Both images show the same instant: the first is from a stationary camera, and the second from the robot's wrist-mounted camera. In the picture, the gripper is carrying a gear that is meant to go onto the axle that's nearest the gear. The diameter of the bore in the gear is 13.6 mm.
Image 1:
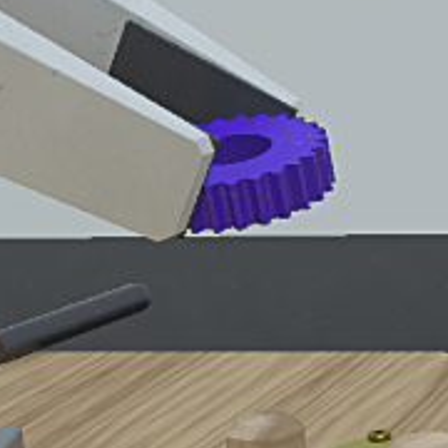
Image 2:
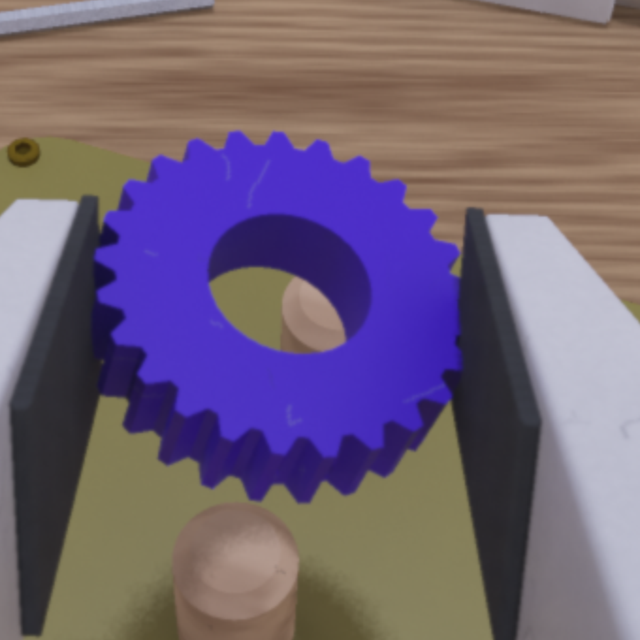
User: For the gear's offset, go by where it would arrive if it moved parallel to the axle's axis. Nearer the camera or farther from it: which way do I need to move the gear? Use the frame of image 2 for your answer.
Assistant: Nearer the camera.
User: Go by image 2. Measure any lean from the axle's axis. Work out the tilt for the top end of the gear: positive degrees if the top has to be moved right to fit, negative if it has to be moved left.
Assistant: -13°
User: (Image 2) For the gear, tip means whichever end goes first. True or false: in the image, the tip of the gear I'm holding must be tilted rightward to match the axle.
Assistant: True
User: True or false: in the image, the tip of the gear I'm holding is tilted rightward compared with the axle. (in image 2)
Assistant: False
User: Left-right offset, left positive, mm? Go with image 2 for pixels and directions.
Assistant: -3 mm
